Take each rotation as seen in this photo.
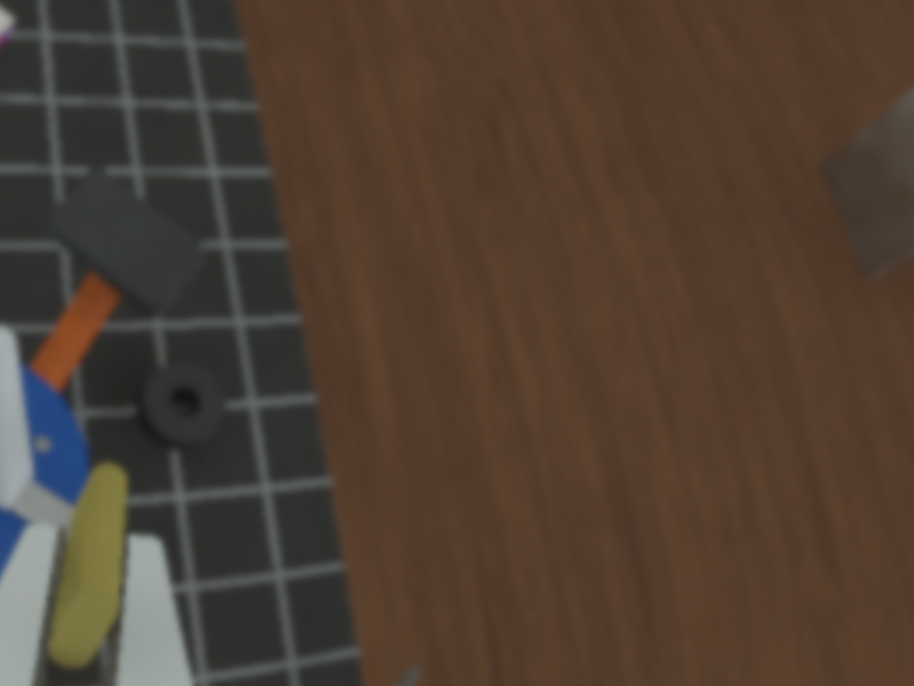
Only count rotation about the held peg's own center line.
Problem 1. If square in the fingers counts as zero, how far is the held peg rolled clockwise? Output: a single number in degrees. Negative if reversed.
+18

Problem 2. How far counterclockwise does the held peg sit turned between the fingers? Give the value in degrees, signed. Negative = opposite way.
-18
